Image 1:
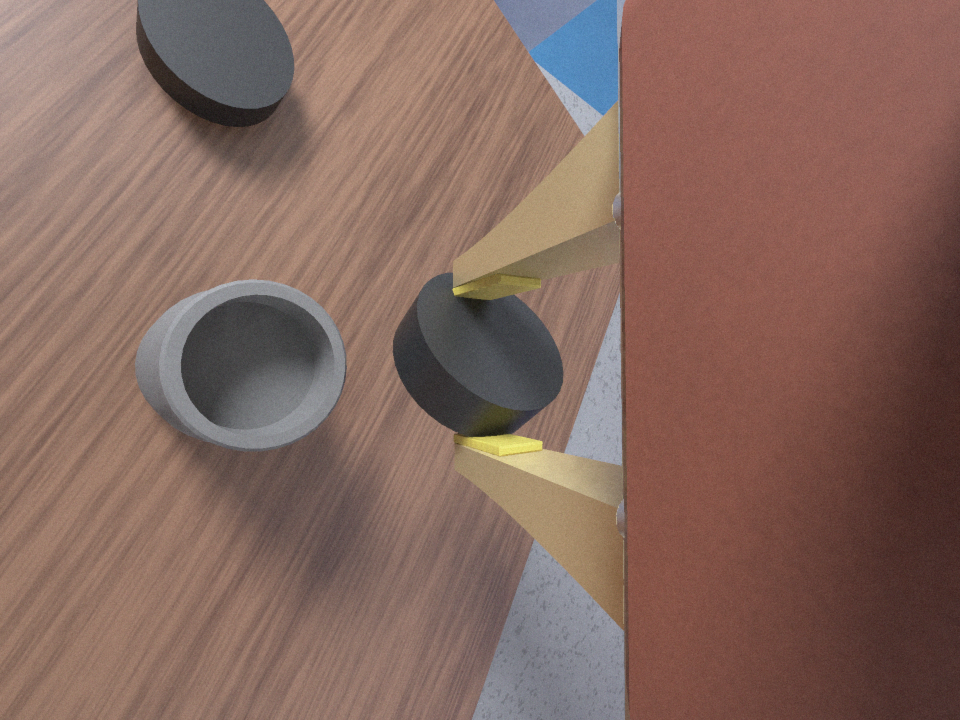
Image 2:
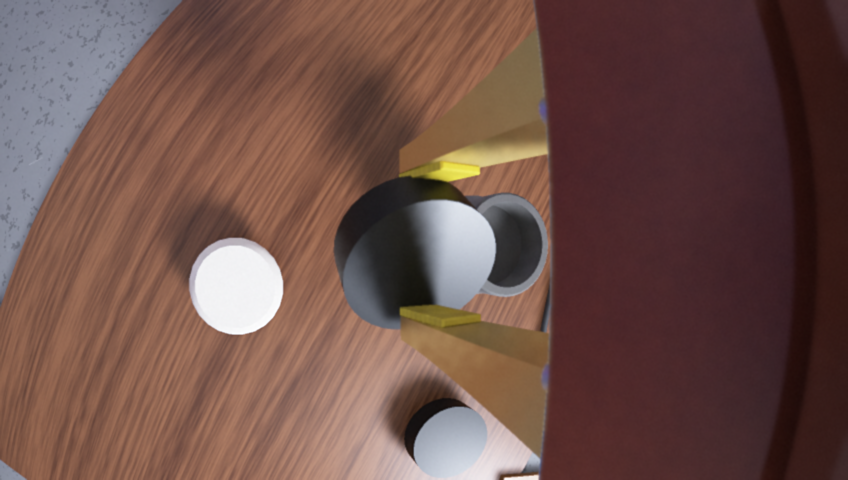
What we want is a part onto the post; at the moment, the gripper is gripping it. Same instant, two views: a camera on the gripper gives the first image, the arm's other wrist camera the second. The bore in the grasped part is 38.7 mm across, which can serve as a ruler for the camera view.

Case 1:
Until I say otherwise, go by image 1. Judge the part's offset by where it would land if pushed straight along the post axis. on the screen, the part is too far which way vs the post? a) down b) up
a
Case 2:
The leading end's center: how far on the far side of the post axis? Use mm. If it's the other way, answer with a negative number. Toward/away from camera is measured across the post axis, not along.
44.8
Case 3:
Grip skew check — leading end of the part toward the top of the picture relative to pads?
No
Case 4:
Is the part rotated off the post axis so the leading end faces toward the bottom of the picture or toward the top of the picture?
Down
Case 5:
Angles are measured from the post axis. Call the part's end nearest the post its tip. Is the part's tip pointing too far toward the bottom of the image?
Yes
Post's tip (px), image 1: (265, 365)
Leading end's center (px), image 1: (466, 368)
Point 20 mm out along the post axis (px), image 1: (294, 364)
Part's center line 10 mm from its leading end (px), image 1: (486, 345)
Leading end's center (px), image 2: (406, 241)
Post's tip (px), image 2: (509, 244)
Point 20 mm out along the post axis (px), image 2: (544, 244)
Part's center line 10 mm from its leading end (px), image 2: (418, 262)
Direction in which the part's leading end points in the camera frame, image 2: [-0.34, -0.55, 0.77]
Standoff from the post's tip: 14.9 mm
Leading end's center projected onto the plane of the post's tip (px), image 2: (390, 242)
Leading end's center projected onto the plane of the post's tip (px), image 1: (434, 368)
